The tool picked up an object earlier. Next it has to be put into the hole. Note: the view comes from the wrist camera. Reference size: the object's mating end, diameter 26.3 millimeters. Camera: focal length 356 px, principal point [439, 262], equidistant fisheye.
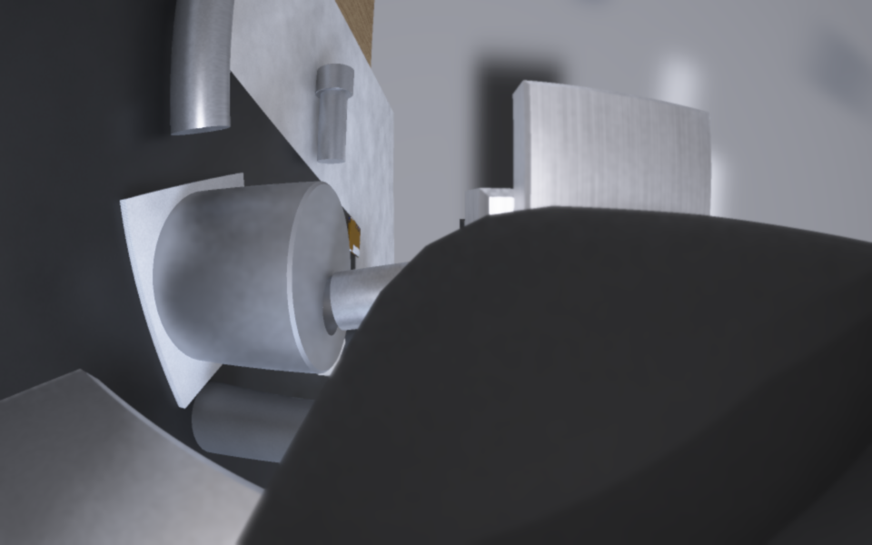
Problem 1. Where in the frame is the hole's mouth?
[332, 305]
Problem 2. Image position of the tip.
[340, 301]
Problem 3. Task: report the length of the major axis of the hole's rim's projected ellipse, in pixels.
60 px
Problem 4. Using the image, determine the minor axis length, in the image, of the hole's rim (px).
17 px
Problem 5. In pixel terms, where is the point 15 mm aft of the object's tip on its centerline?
[372, 297]
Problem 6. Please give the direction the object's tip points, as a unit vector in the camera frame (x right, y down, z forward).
[-0.99, 0.14, 0.03]
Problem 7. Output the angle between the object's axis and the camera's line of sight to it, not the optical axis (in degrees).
72°
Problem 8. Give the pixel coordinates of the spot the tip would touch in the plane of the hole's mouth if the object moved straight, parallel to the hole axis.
[332, 300]
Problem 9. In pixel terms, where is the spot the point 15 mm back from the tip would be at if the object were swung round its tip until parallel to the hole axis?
[372, 301]
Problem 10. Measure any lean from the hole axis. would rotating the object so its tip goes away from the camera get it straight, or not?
no
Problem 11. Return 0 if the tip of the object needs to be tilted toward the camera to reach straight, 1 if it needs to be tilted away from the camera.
0
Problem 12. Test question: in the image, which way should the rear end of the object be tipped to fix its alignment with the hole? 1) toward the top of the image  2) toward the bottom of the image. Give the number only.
2
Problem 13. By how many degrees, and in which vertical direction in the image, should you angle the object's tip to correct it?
8° up
